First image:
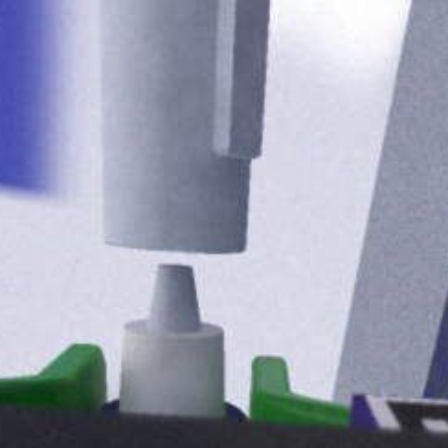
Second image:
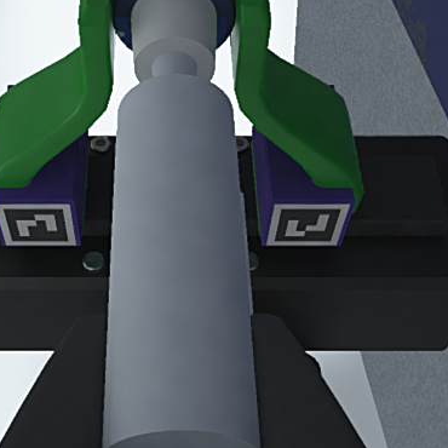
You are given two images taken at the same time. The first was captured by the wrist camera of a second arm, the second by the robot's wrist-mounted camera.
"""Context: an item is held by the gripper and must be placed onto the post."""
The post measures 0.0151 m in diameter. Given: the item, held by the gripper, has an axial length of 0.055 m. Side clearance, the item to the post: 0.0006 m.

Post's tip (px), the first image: x=175, y=265
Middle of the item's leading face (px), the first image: x=175, y=246
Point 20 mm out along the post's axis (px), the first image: x=178, y=96
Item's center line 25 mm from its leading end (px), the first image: x=179, y=25
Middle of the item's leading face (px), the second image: x=175, y=115
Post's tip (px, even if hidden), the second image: x=175, y=104
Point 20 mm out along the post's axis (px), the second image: x=176, y=203
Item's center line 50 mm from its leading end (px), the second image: x=180, y=421
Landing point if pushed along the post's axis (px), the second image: x=175, y=104
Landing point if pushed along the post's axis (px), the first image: x=175, y=265
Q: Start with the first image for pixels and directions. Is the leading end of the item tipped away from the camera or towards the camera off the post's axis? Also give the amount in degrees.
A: 0°
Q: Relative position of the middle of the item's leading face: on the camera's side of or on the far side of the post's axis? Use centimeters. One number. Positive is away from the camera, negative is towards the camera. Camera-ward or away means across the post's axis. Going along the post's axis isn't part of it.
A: 0.0
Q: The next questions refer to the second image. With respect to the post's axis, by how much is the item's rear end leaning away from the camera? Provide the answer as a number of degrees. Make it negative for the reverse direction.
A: 0
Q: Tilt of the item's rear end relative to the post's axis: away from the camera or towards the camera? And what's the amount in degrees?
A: 0°
